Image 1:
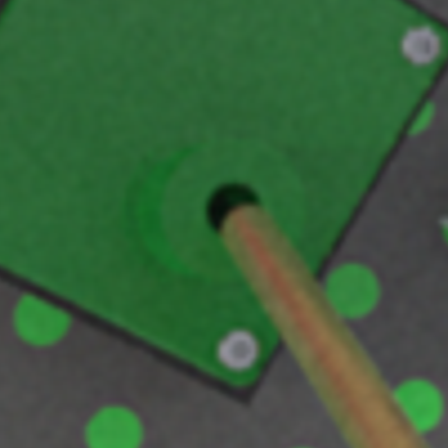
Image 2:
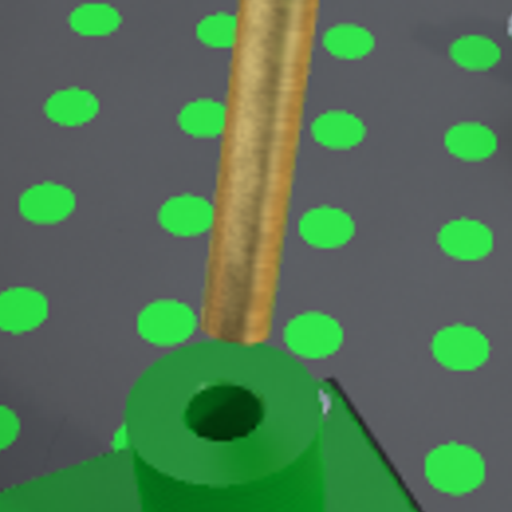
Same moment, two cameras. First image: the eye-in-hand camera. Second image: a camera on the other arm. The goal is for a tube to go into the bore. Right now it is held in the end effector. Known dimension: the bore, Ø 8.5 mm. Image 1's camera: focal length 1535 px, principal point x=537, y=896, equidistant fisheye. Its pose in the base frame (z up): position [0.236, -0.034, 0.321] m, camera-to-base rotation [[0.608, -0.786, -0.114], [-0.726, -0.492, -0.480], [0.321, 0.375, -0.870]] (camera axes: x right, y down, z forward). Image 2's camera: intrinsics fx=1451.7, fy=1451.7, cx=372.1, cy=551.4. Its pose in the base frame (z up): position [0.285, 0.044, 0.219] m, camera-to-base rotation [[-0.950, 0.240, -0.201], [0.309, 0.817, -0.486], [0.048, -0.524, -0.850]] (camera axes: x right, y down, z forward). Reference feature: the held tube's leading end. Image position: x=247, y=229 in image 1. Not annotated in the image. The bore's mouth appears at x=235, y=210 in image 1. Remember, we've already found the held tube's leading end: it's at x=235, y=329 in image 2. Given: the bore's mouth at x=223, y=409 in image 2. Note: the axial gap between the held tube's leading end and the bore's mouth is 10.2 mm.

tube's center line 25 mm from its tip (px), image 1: x=300, y=310
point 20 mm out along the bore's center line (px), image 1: x=267, y=209
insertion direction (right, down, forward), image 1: [-0.40, -0.41, 0.82]
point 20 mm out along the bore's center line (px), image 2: x=207, y=273
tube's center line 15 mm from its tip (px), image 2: x=253, y=191
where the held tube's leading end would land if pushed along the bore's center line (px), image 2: x=241, y=395
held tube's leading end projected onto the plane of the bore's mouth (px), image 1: x=232, y=228

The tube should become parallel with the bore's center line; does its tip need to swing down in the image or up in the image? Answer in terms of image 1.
down

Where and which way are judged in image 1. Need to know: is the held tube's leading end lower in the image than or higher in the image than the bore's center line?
lower

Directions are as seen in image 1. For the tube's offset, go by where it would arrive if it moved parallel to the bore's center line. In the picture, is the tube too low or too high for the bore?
It's too low in the picture.

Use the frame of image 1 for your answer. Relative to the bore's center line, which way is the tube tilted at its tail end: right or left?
right

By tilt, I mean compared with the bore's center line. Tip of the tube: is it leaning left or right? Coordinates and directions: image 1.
Left.

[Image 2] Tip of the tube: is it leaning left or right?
Left.

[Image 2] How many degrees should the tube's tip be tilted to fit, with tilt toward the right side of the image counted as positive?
12.6°
